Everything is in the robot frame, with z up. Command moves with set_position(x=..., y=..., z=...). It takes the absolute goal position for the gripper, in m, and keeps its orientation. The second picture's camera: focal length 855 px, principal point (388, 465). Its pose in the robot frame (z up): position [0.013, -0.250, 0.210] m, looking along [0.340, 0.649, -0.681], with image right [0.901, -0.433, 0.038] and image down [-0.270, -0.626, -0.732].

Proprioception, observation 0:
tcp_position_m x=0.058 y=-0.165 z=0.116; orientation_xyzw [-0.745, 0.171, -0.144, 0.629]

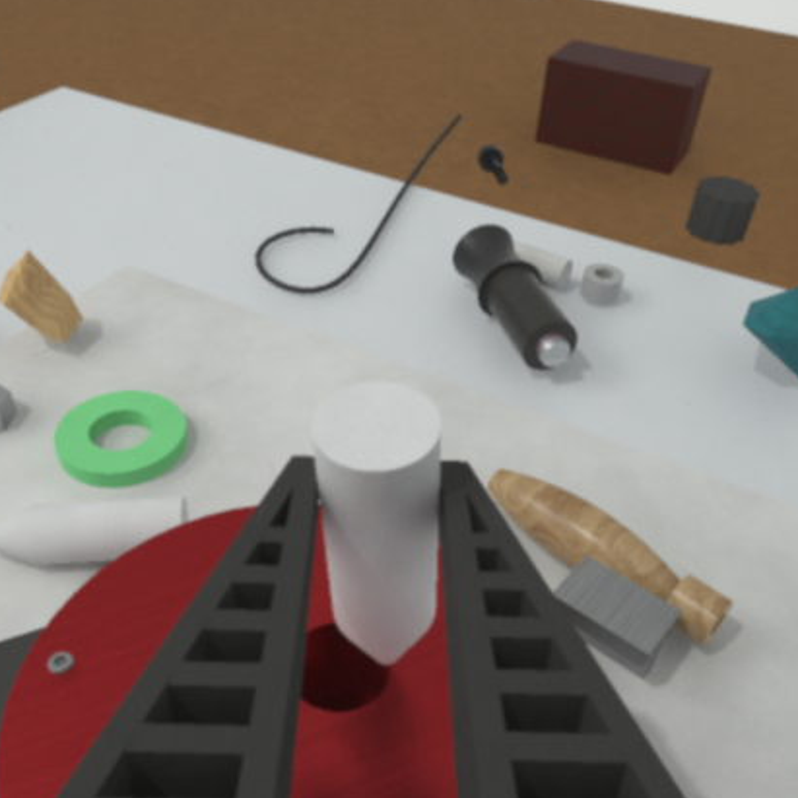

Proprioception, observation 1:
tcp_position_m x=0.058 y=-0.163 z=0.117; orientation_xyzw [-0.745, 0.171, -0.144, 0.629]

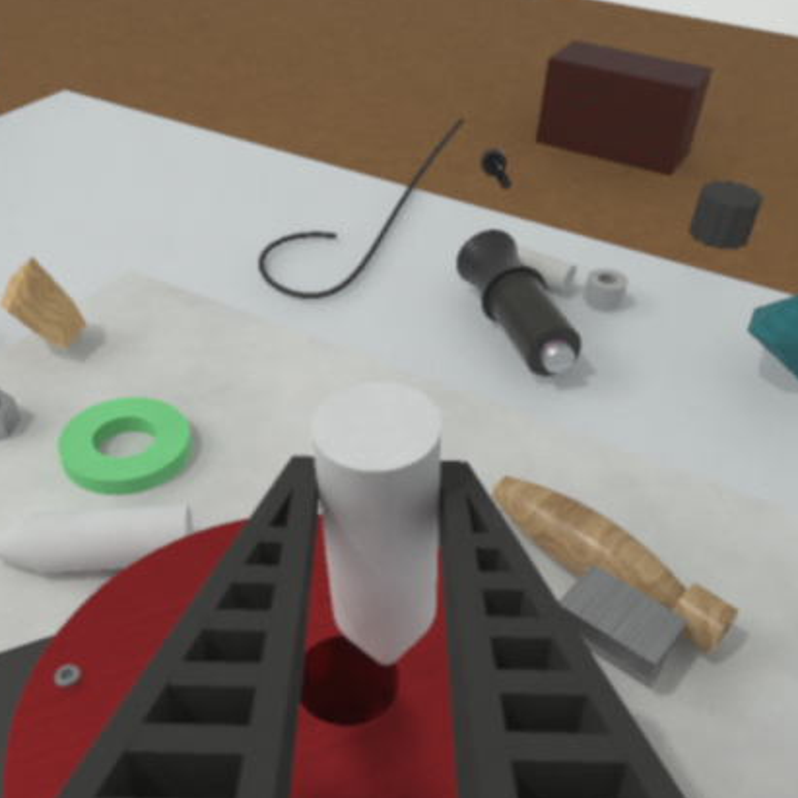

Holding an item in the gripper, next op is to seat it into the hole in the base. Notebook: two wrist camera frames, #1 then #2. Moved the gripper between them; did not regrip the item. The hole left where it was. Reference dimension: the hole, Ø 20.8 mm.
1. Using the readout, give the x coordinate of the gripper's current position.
0.058 m

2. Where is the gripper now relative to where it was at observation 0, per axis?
x=0.000 y=0.002 z=0.001
